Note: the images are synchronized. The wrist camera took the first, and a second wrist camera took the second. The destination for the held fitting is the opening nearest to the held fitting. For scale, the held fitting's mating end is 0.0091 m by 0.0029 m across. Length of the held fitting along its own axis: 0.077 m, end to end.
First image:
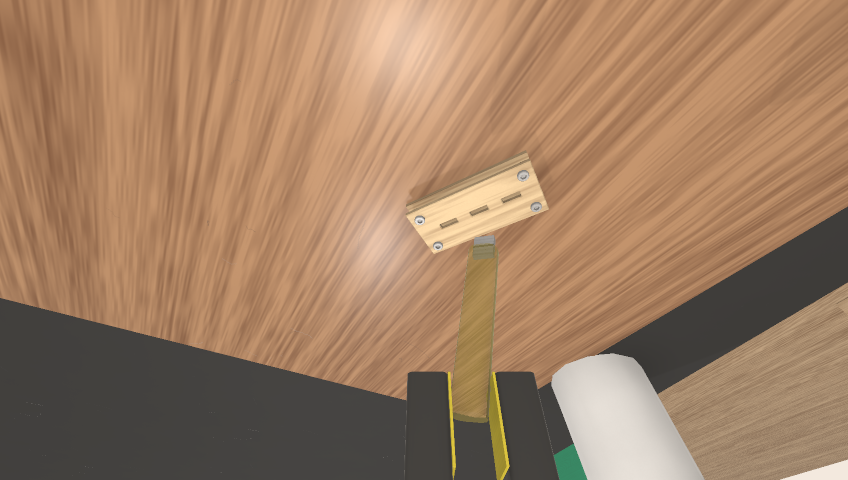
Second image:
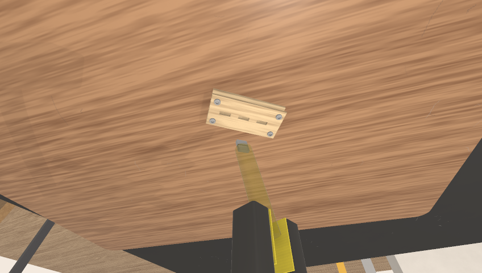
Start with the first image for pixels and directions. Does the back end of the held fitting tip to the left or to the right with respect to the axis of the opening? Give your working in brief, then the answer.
Tip at (485, 238)
50 mm back along its center line: (475, 338)
If it were straight, that would be at (502, 331)
The difference has a component of 28.3 px to the left
At about 2.8 px/mm, that's 28.3 / 2.8 = 10.1 mm
Its back end leans asin(10.1 / 50) = 12° that way, so its tip points to the right
So: left
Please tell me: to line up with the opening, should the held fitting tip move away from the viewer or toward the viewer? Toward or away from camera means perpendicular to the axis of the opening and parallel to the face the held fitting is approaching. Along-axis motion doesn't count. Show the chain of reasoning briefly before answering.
The first image: tip at (485, 238), opening at (479, 211)
The second image: tip at (240, 141), opening at (243, 118)
Let g be the gap along the axis, d the offset away from the first image's camera, and s the offset to the right in the first image
s ≈ 0.3 mm
In the first image it looks 12.5 mm out along the axis: 0.62 g + 0.79 d = 12.5
In the second image it looks 18.5 mm out along the axis: 0.6 g - 0.68 d - 0.42 s = 18.5
Solving: g = 25.9 mm, d = -4.5 mm
So: away
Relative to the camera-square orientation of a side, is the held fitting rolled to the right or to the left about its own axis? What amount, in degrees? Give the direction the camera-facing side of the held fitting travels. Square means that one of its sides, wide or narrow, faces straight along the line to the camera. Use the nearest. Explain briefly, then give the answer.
Across its tip, its midline runs from (475, 239) to (494, 237)
Square to the camera, that would run from (475, 237) to (494, 239)
So it's rolled about 17° to the left
So: left, 17°
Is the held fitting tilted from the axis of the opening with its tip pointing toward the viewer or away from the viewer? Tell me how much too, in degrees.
toward, 4°
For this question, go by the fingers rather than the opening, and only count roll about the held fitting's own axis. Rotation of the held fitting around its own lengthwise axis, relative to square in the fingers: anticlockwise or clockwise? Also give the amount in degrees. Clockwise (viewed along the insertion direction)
anticlockwise, 21°
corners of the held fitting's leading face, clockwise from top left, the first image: (475, 237), (493, 235), (495, 239), (476, 241)
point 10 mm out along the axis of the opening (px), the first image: (481, 223)
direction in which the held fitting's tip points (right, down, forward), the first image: [0.18, -0.75, 0.64]
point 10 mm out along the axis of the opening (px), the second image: (243, 125)
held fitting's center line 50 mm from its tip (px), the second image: (257, 194)
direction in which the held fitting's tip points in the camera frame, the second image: [-0.21, -0.69, 0.69]
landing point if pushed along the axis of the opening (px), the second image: (240, 121)
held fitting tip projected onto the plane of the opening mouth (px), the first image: (478, 204)
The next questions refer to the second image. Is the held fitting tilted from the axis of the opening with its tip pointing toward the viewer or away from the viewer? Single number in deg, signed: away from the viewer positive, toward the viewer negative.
-3
